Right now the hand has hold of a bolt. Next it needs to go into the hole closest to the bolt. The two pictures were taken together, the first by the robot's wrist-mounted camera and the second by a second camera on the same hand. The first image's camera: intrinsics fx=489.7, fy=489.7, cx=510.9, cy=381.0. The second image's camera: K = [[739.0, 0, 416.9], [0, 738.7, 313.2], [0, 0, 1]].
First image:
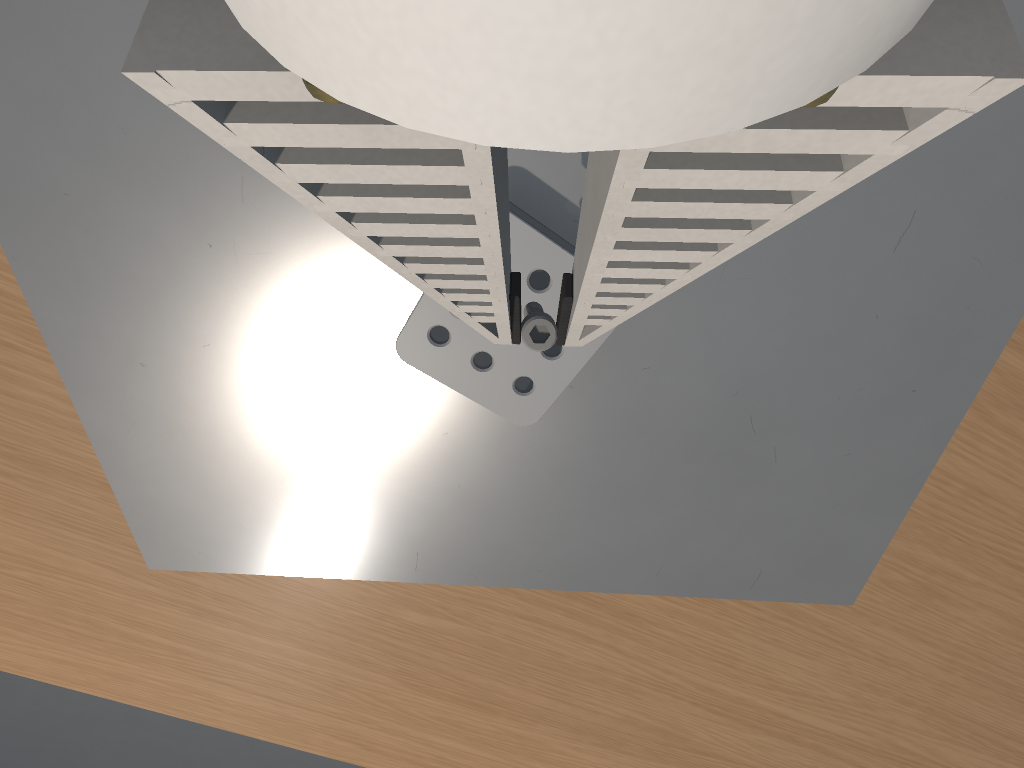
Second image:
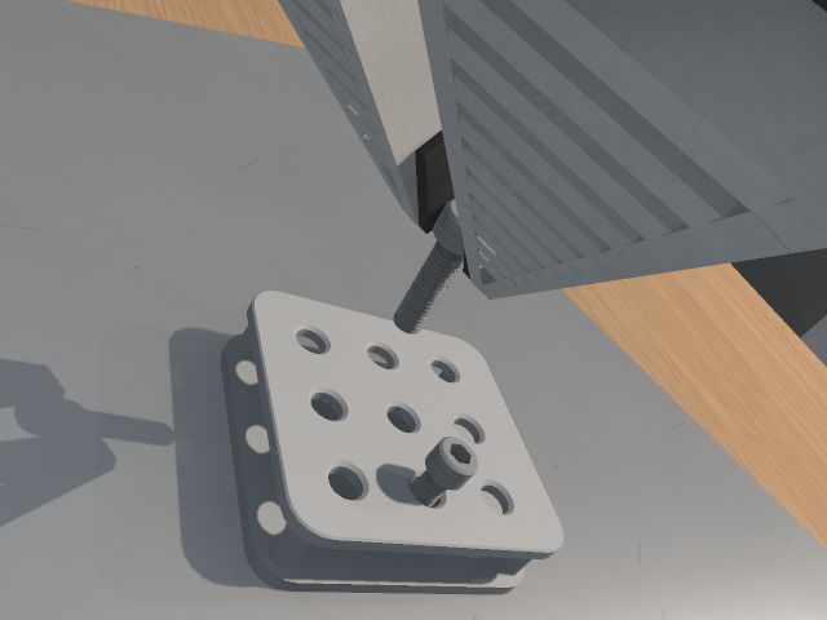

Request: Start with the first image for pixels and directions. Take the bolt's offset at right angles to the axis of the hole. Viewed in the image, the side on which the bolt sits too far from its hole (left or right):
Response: Left
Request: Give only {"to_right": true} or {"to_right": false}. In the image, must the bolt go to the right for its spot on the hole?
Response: {"to_right": true}
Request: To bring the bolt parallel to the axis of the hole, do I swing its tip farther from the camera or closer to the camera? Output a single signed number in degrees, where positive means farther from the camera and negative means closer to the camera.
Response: -8
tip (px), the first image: x=533, y=310
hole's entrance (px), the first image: x=539, y=280
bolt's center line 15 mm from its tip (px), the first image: x=536, y=322
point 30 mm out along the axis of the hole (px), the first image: x=542, y=311
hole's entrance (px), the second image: x=328, y=403
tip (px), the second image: x=406, y=323
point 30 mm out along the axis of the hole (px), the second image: x=403, y=302
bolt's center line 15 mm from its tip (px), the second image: x=440, y=266
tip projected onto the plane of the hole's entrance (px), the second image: x=340, y=411
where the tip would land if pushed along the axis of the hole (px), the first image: x=532, y=283
